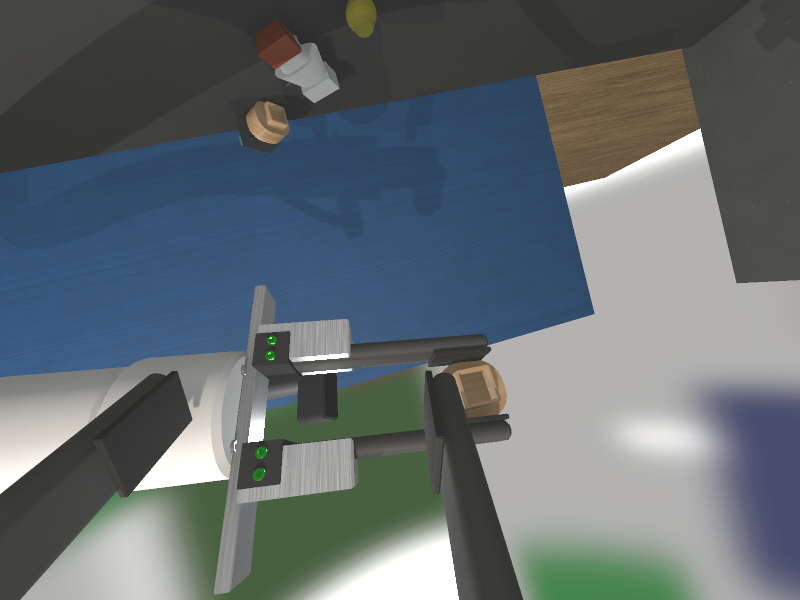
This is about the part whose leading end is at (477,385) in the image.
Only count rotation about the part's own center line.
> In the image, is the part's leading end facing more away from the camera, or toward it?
Toward
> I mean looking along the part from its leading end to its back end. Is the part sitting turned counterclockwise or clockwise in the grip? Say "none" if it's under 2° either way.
Counterclockwise
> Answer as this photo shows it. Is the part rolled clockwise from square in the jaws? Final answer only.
No
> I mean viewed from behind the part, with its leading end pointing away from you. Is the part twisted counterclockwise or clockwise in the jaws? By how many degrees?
Clockwise, 6°
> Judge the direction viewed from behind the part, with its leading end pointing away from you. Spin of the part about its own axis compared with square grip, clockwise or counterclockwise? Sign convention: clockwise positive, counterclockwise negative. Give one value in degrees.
6
